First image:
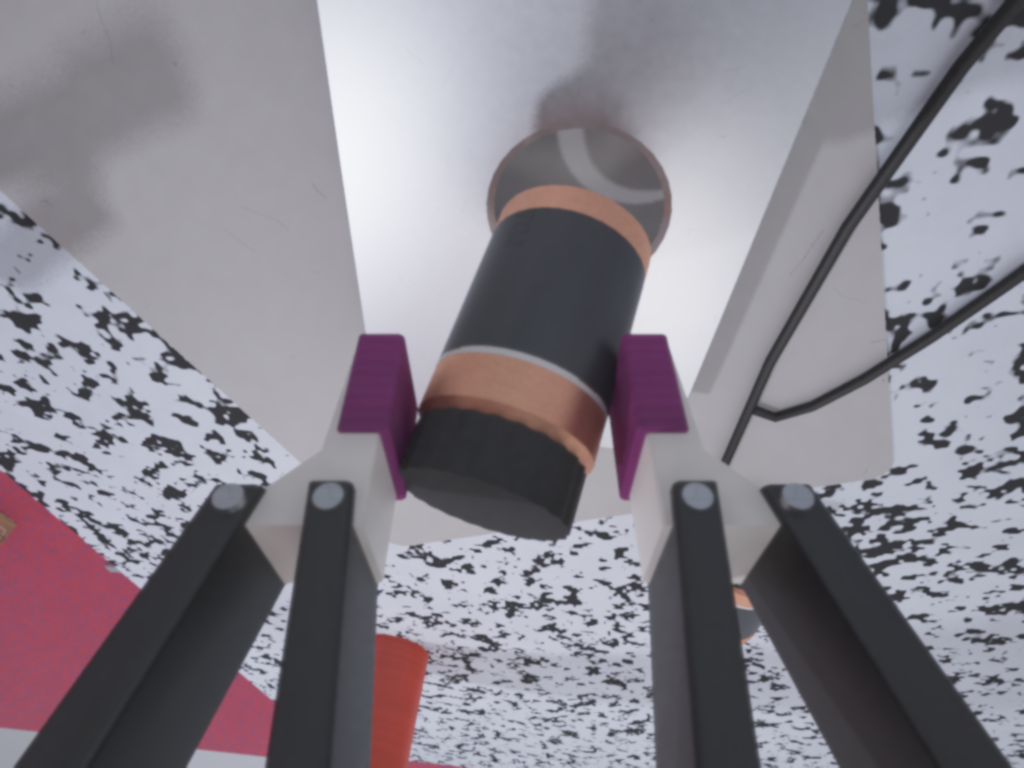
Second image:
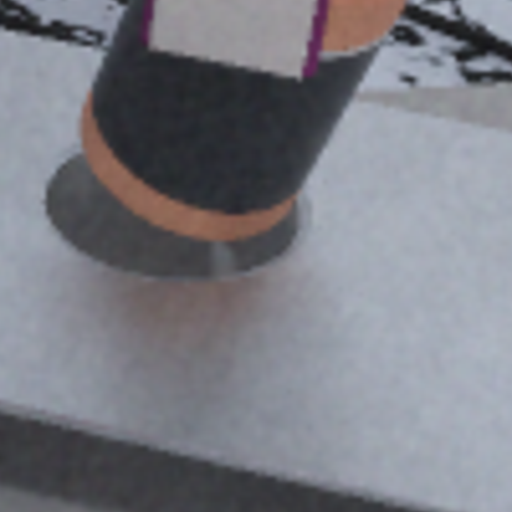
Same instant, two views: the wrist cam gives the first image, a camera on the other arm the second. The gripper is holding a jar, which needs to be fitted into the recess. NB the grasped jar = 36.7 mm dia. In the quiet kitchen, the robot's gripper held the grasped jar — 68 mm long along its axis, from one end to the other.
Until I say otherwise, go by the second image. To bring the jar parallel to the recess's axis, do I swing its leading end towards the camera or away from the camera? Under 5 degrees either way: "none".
Towards

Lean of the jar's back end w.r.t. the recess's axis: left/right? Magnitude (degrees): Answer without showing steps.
Right, 15 degrees
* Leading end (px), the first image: (575, 239)
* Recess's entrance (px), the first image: (577, 214)
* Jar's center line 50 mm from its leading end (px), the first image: (510, 425)
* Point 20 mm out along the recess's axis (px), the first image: (573, 262)
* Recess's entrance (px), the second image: (173, 200)
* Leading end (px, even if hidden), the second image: (186, 156)
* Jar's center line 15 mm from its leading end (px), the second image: (217, 94)
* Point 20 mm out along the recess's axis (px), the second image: (184, 93)
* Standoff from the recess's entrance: 8.7 mm
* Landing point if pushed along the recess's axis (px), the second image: (181, 202)
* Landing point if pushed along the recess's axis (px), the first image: (576, 219)
